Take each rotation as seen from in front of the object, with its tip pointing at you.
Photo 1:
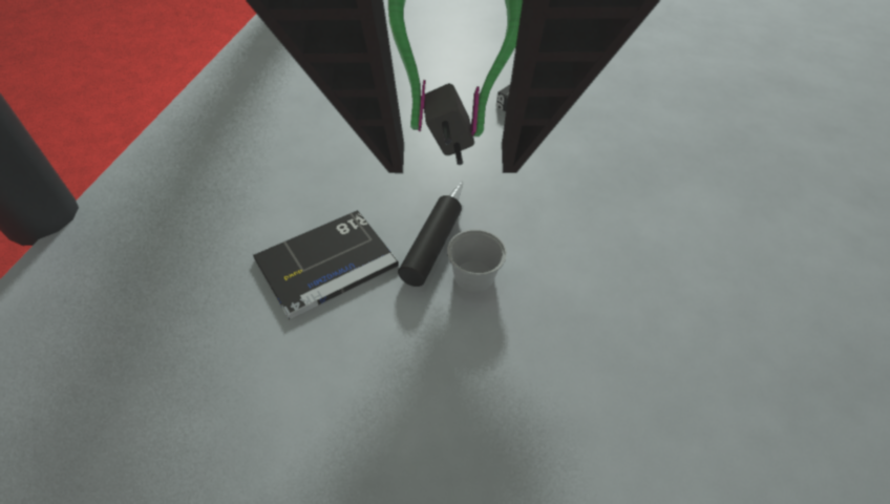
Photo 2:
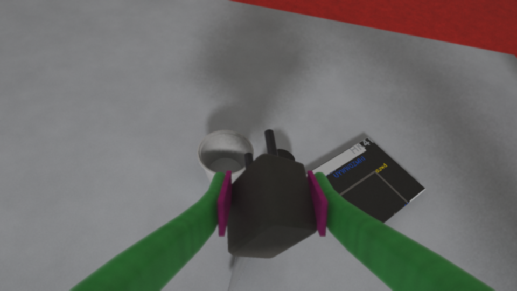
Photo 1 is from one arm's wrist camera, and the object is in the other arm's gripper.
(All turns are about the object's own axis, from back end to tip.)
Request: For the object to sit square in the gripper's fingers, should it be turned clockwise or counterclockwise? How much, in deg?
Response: Clockwise, 31 deg
